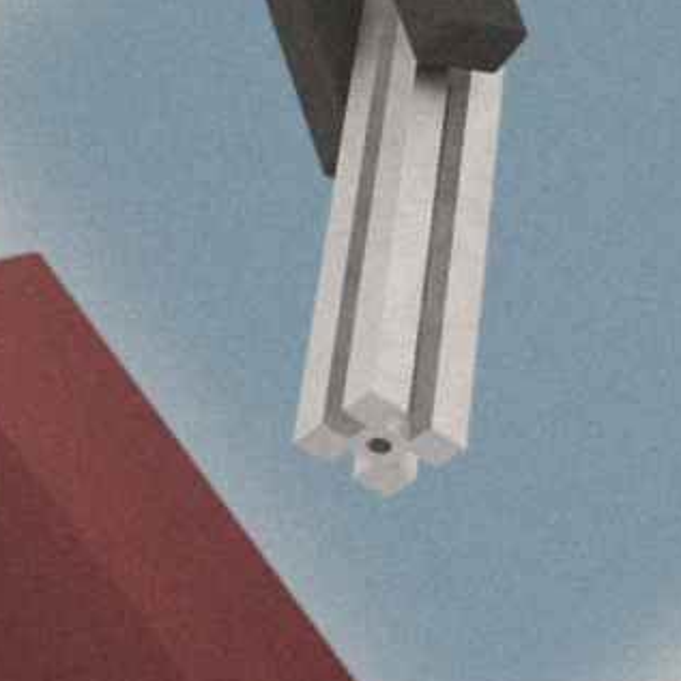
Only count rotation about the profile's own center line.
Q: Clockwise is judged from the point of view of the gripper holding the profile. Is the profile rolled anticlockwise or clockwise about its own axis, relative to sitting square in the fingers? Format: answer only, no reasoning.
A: Anticlockwise
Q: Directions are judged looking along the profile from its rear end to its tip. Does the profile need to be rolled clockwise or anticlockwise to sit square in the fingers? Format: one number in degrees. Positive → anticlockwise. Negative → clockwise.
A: -10.7
